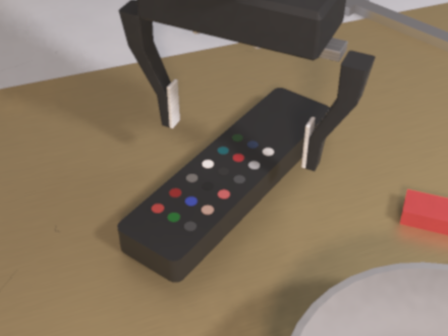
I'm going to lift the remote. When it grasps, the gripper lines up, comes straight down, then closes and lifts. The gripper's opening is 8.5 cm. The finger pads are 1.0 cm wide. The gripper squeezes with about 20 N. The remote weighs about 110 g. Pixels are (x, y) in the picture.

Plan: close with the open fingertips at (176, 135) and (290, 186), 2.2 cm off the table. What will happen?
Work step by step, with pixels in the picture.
Way in: clear.
Between the pads: nothing. They close 0.3 cm short of it.
Answer: The fingers miss it, and close on air.
